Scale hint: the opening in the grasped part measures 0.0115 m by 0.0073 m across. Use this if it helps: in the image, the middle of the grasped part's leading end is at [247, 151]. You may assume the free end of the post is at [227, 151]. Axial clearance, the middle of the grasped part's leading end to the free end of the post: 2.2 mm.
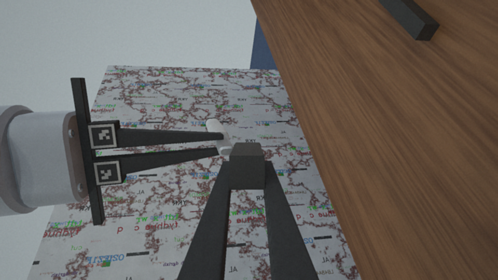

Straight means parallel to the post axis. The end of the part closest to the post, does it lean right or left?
It leans right.
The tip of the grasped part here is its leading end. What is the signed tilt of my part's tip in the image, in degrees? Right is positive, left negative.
11°
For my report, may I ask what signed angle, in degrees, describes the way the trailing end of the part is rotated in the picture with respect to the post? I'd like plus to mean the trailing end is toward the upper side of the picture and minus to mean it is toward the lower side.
+7°
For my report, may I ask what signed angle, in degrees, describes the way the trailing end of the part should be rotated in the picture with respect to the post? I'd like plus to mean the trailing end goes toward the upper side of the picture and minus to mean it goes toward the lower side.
-7°
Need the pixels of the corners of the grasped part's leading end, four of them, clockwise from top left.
[234, 142], [260, 142], [260, 160], [235, 160]
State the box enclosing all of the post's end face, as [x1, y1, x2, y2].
[220, 148, 233, 155]
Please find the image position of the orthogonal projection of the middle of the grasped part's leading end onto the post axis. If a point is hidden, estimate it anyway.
[227, 152]
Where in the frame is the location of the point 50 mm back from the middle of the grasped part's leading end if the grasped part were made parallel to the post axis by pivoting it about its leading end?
[267, 176]
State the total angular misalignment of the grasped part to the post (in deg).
13°
